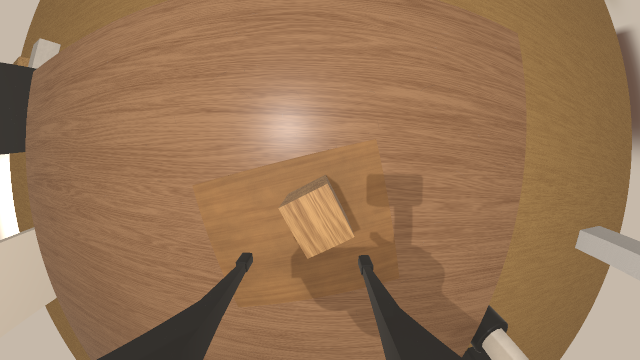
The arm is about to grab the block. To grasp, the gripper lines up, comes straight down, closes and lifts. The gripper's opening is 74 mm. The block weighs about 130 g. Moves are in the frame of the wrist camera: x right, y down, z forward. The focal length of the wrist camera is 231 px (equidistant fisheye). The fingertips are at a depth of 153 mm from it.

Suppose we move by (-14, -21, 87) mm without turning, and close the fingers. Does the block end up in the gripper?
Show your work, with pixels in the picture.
Open fingertips: (262, 211) and (331, 212)
Their height above the table: 49 mm
Way in: a finger hits the block at (333, 222).
Answer: No.

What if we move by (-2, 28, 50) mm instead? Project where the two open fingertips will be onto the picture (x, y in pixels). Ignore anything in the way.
(266, 268) and (345, 269)

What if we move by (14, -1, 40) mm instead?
(280, 242) and (366, 242)

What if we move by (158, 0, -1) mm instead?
(460, 250) and (519, 240)
